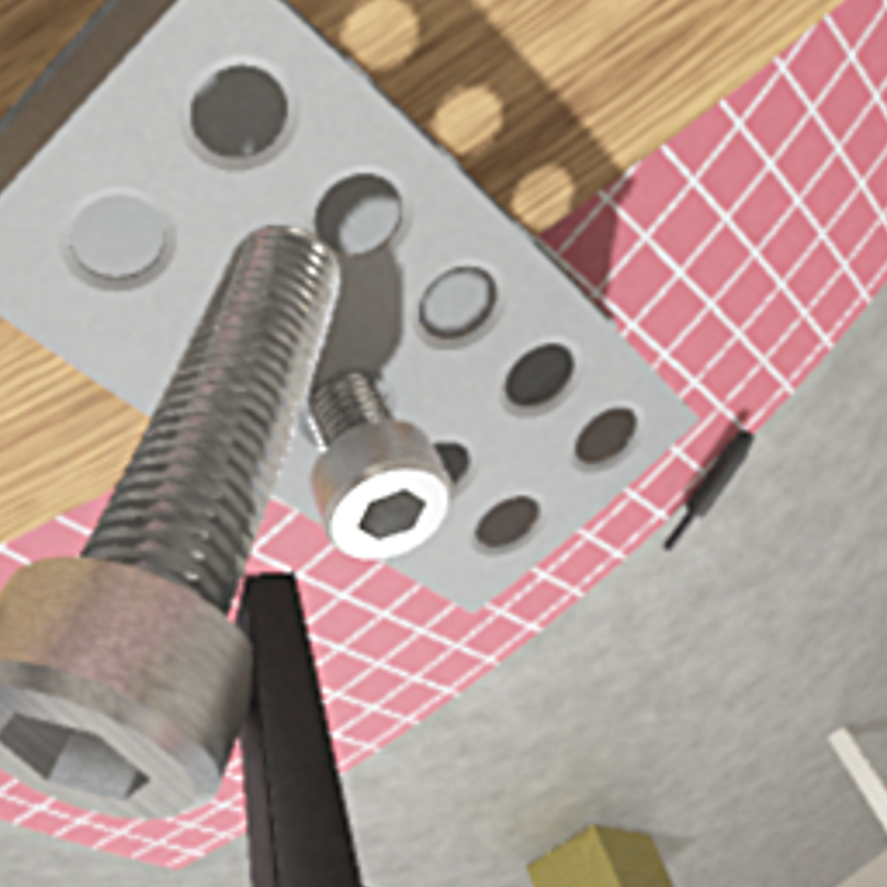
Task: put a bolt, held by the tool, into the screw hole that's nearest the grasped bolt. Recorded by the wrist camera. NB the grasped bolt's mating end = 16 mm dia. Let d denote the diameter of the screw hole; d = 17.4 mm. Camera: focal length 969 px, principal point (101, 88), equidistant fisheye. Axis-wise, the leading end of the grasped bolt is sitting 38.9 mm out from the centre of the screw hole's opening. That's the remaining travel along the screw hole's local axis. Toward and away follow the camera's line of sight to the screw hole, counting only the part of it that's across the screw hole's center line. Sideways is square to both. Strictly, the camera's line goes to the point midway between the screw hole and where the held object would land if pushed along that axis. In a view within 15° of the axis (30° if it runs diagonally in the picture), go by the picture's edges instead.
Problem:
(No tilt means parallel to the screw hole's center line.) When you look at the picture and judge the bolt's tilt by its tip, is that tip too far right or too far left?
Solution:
The tip is too far right.
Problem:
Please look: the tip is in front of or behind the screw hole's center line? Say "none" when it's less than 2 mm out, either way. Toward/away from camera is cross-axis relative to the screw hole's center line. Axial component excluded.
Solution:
Behind
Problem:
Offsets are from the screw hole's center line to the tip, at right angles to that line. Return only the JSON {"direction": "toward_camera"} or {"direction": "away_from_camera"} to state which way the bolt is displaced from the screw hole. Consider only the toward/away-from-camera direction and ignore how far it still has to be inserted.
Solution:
{"direction": "away_from_camera"}
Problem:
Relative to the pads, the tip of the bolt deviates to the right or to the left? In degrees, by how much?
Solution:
Right, 22°
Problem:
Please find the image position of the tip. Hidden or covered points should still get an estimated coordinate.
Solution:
(286, 270)
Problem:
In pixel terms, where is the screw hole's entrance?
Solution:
(240, 114)
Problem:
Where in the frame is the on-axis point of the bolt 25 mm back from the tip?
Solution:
(241, 383)
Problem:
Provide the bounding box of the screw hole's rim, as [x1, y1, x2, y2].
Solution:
[191, 66, 288, 160]
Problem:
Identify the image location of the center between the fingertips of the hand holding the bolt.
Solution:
(101, 610)
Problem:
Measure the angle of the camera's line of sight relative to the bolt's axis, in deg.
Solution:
36°
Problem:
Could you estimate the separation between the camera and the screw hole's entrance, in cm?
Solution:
16.8 cm
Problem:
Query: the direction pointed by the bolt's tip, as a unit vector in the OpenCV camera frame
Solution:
[0.37, -0.39, 0.85]
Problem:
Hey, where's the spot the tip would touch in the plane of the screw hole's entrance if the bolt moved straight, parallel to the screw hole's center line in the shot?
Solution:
(238, 161)
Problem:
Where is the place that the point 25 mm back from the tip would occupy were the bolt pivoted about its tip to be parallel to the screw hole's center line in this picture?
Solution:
(330, 372)
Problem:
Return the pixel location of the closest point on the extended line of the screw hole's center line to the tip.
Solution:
(290, 214)
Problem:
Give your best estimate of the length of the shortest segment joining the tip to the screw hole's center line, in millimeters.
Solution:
8.7 mm
